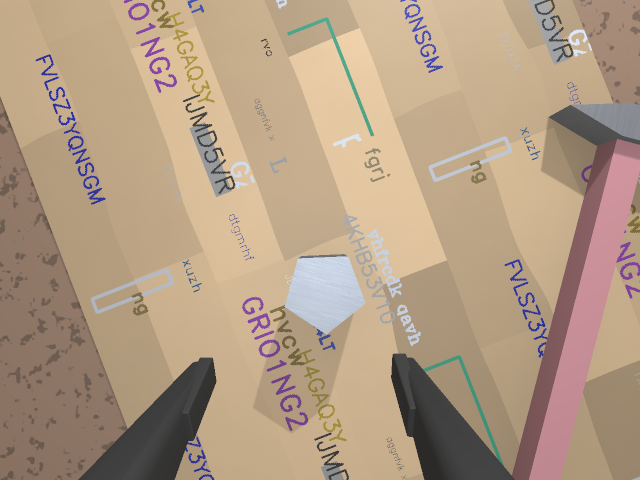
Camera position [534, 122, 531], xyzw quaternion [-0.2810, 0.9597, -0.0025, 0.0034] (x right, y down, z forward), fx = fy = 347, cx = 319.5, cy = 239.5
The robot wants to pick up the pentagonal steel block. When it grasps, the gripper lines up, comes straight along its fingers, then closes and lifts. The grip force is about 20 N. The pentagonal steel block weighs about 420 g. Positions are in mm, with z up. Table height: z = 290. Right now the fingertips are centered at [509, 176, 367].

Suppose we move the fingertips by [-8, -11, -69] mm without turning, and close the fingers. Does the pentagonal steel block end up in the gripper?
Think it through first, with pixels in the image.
Open fingertips: [265, 324] and [389, 321]
Their height above the table: 8 mm
Way in: clear.
The fingers overlap it by 16 mm from their tips.
They meet a corner or a slope.
That's too steep for friction to hold.
Answer: No.
